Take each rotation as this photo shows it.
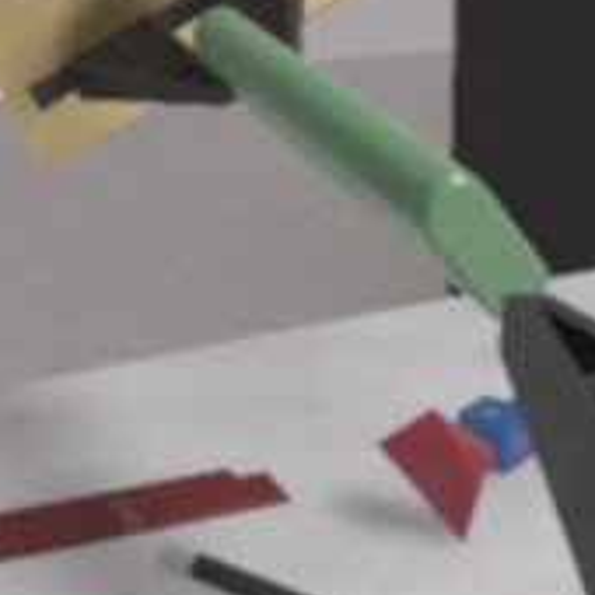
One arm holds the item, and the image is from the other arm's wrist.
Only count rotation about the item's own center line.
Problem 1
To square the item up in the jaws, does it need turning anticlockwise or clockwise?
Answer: clockwise
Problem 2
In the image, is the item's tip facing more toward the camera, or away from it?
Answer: toward
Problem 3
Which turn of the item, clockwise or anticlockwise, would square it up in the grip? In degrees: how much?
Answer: clockwise, 13 deg
